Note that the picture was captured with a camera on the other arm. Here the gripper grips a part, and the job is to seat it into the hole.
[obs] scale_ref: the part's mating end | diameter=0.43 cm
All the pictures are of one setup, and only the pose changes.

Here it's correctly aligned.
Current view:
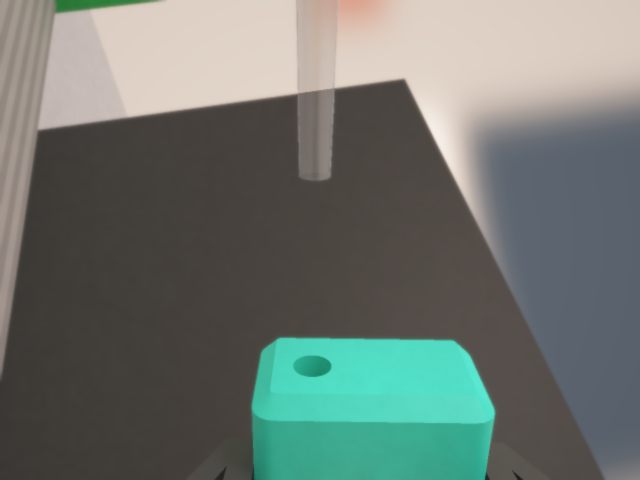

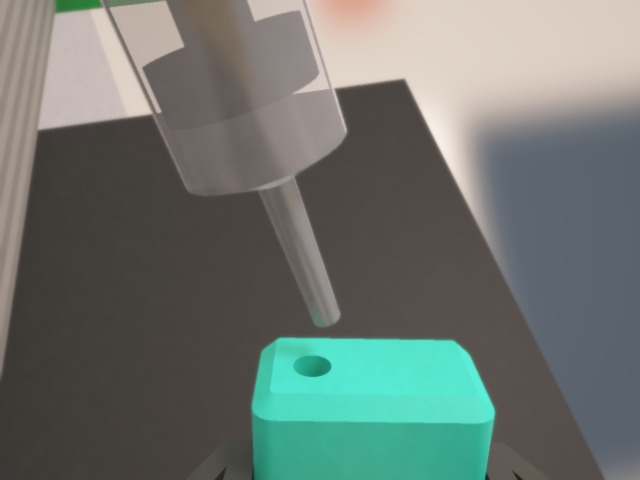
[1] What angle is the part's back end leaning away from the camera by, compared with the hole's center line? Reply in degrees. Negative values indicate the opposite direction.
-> -7

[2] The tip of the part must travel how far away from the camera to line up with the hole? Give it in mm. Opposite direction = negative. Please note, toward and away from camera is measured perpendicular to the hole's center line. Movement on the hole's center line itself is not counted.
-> -1.9
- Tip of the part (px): x=327, y=318
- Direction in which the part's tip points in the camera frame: [0.30, 0.85, 0.44]

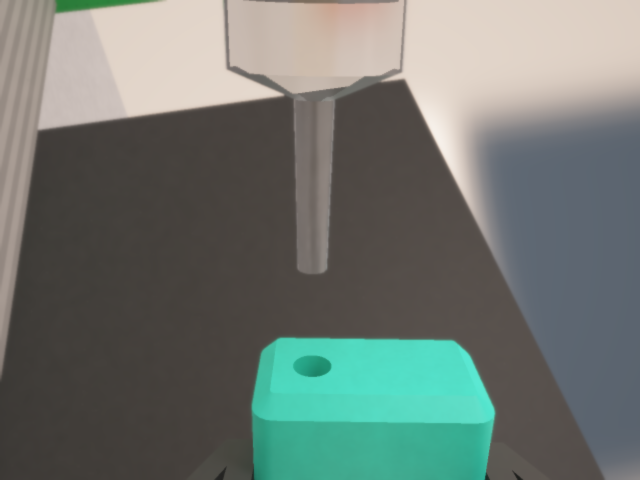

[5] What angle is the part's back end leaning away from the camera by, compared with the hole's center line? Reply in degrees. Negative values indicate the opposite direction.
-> 0

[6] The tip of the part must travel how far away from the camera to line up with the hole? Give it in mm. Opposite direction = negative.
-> 0.0
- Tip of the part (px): x=312, y=268
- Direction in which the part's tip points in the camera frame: [-0.02, 0.94, 0.35]

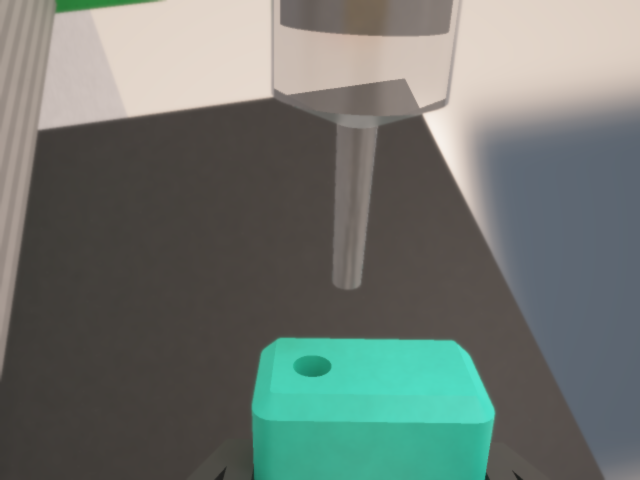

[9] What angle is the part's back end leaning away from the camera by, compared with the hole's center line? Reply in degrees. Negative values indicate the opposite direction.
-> -5

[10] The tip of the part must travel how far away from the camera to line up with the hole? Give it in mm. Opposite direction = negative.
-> -1.1
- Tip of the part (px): x=346, y=282
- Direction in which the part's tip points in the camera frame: [-0.04, 0.90, 0.44]

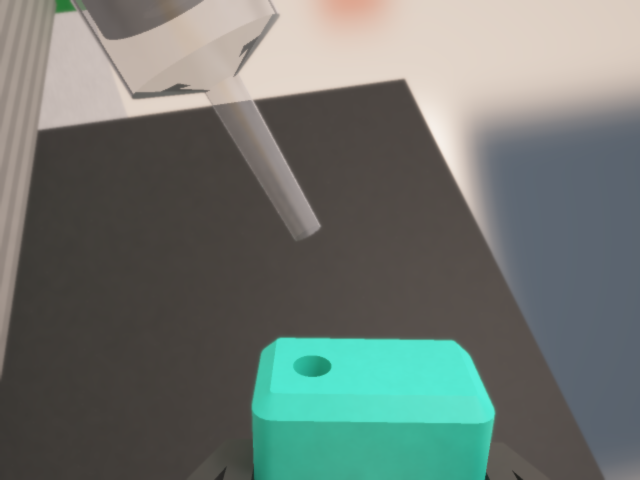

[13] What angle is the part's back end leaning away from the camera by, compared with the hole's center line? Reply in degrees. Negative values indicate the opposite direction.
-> 5

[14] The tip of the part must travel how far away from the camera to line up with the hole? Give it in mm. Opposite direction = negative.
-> -1.7
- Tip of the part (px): x=307, y=232
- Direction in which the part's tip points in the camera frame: [0.48, 0.84, 0.25]
